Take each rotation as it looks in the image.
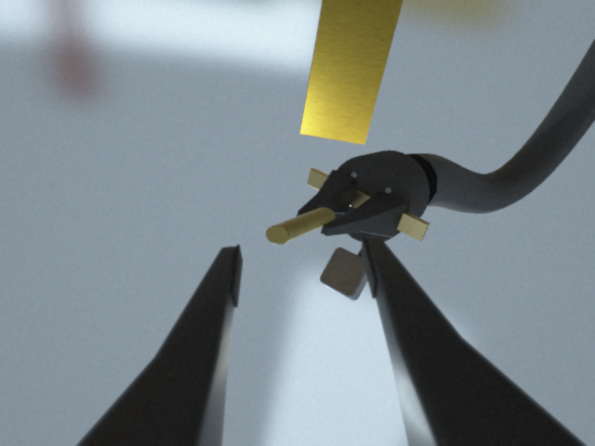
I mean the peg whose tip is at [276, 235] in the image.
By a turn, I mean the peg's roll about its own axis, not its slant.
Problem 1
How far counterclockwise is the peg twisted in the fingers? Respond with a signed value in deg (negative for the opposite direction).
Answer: 29.9
